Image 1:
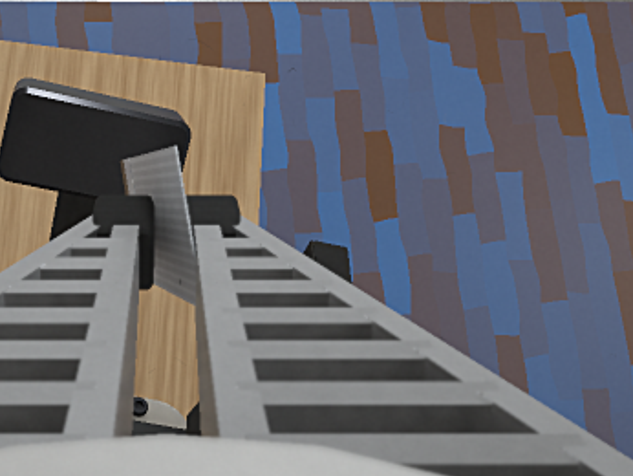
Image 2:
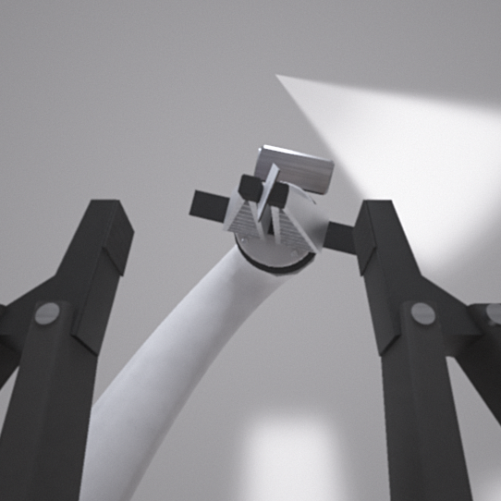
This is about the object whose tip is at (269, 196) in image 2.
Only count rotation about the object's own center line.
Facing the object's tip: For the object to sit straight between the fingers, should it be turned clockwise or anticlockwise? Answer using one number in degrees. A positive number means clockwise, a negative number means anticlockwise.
-10
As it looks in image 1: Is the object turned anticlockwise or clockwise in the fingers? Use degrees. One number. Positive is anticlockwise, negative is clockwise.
10
